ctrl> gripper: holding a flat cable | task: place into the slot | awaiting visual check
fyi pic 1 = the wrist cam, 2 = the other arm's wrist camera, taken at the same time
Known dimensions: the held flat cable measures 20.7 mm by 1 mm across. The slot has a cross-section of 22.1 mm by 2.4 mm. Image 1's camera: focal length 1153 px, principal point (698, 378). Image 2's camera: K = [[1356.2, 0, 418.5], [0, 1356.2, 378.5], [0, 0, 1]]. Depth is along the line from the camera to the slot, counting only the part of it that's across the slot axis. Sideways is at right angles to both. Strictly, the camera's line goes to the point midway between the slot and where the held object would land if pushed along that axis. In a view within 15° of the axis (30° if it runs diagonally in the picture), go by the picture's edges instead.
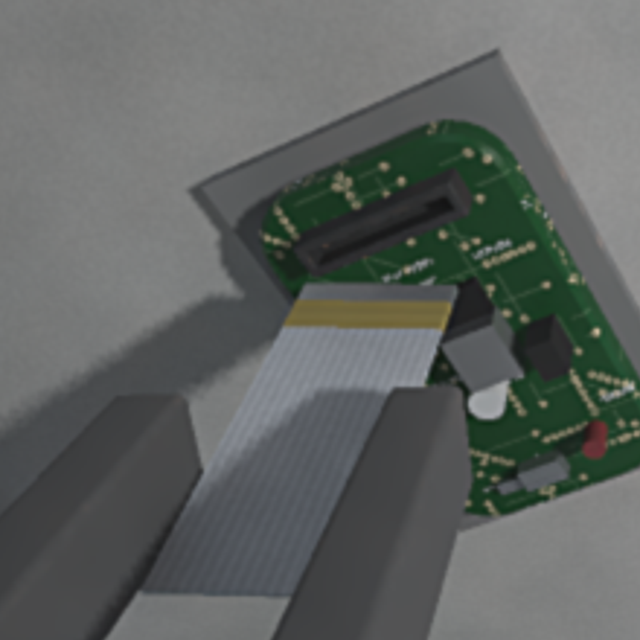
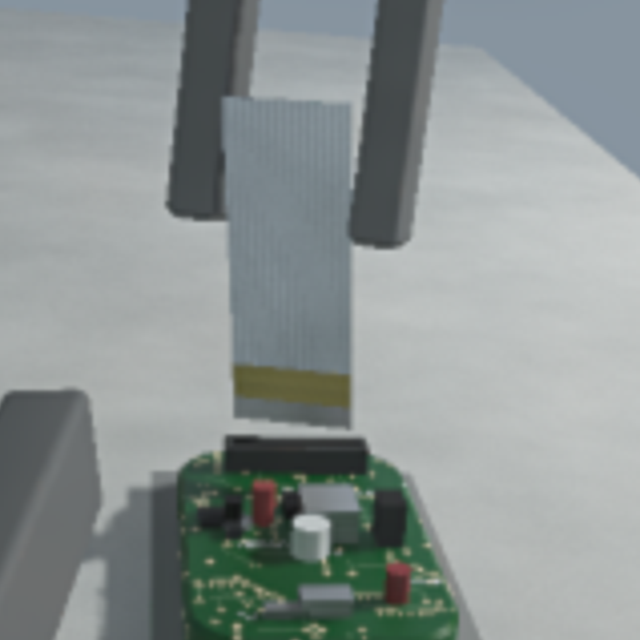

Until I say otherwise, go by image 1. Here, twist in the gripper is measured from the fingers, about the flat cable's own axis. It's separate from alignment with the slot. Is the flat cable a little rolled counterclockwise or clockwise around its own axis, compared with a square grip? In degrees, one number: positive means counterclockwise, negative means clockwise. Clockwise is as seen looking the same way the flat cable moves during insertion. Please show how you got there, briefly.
Across its tip, its midline runs from (306, 286) to (457, 288)
Square in the fingers, that would run from (306, 285) to (457, 288)
So it's rolled about 0°
=> 0
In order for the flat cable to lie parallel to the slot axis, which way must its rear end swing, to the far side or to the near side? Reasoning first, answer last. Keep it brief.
Tip at (381, 287)
50 mm back along its center line: (258, 559)
If it were straight, that would be at (285, 541)
The difference has a component of 26.2 px to the far side
At about 6.94 px/mm, that's 26.2 / 6.94 = 3.8 mm
Its rear end leans asin(3.8 / 50) = 4° that way, so its tip points to the near side
=> near side
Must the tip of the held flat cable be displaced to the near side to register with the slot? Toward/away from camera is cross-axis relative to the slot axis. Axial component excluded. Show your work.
Image 1: tip at (381, 287), slot at (379, 233)
Image 2: tip at (292, 422), slot at (297, 441)
Let g be the gap along the axis, d the offset away from image 1's camera, and s the offset to the right in image 1
s ≈ 2.9 mm
In image 1 it looks 6.7 mm out along the axis: 0.52 g + 0.86 d - 0.01 s = 6.7
In image 2 it looks 3.1 mm out along the axis: 0.92 g - 0.29 d - 0.26 s = 3.1
Solving: g = 5.6 mm, d = 4.4 mm
=> yes
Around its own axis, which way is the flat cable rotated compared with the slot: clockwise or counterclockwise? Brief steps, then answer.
Across its tip, its midline runs from (306, 286) to (457, 288)
Matched to the slot, that would run from (318, 310) to (447, 263)
So it's rolled about 23° clockwise
=> clockwise
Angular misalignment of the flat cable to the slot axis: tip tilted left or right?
right
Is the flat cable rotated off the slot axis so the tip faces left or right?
right
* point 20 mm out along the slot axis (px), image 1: (347, 310)
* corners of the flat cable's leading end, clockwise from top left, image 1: (306, 283), (456, 285), (457, 291), (307, 289)
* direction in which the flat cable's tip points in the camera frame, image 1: [0.04, -0.62, 0.78]
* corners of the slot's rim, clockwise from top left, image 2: (233, 437), (358, 439), (360, 444), (233, 443)
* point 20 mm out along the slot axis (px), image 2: (304, 333)
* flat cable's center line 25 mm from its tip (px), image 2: (290, 282)
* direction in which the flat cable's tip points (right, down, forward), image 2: [-0.02, 0.93, 0.38]
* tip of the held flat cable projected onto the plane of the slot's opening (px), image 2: (290, 453)
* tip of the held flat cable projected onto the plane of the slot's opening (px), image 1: (389, 266)
